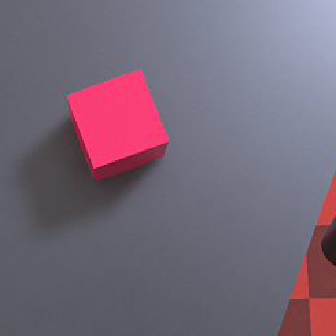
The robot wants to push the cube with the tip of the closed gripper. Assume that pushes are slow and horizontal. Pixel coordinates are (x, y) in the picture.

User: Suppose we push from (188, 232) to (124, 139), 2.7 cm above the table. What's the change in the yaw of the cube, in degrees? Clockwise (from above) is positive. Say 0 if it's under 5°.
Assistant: 0
